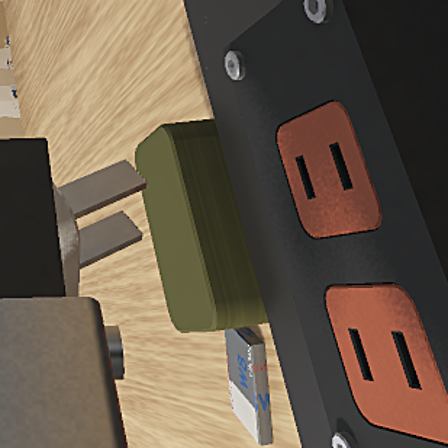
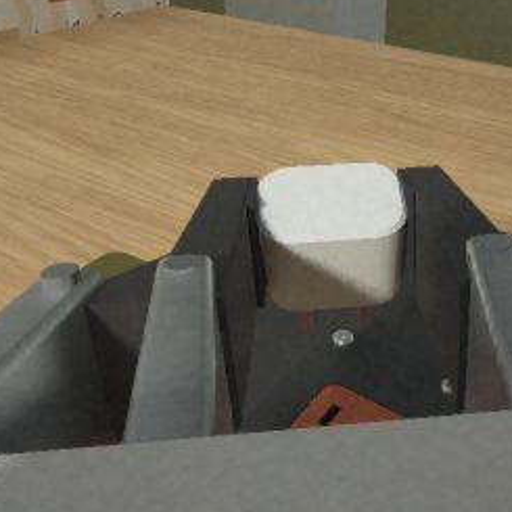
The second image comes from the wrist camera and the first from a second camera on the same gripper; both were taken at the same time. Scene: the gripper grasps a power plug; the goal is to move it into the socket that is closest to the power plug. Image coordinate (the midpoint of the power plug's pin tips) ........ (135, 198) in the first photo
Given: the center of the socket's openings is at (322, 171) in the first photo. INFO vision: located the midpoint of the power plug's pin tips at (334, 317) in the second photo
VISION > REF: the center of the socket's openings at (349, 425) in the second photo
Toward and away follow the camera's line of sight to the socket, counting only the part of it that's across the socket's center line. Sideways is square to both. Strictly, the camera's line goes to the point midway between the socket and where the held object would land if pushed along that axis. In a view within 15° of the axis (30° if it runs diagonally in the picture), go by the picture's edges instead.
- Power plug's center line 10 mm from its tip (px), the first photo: (89, 219)
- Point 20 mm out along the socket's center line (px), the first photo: (220, 184)
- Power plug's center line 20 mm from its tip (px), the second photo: (333, 265)
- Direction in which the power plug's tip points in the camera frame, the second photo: [-0.01, 0.64, 0.76]
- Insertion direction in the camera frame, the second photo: [-0.02, 0.84, 0.54]
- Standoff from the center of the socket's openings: 35 mm
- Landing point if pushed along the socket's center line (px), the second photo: (334, 418)
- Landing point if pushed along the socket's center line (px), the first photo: (310, 177)

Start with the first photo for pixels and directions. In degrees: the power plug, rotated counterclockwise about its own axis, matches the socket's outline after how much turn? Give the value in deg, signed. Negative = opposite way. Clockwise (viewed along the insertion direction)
-38.0

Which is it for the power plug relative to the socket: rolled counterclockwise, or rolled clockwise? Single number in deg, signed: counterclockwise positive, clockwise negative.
38.0

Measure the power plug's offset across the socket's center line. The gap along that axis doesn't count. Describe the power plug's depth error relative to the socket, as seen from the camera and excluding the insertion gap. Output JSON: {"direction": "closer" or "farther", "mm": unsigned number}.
{"direction": "farther", "mm": 5}

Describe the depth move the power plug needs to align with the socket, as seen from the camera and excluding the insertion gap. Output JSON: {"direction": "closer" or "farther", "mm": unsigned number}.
{"direction": "closer", "mm": 5}

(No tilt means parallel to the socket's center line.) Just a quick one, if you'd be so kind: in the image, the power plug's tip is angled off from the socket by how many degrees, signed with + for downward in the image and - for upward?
-14.1°

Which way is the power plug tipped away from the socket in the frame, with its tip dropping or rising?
rising

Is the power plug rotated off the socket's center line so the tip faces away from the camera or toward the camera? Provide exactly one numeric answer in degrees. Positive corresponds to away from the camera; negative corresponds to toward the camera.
10.2

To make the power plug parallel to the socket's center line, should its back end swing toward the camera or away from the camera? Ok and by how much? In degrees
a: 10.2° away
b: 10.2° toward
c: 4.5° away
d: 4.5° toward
a

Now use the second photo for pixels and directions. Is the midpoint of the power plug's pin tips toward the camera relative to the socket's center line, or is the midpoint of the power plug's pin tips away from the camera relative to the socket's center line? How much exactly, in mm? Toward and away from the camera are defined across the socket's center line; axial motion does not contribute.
2 mm away

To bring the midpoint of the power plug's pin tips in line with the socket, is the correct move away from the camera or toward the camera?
Toward
